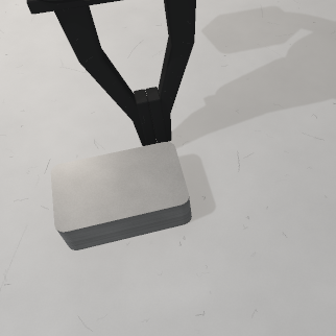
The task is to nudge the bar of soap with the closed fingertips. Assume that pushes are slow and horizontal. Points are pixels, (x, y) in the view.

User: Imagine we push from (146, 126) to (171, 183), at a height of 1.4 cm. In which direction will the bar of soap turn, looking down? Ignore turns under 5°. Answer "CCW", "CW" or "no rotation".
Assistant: CW
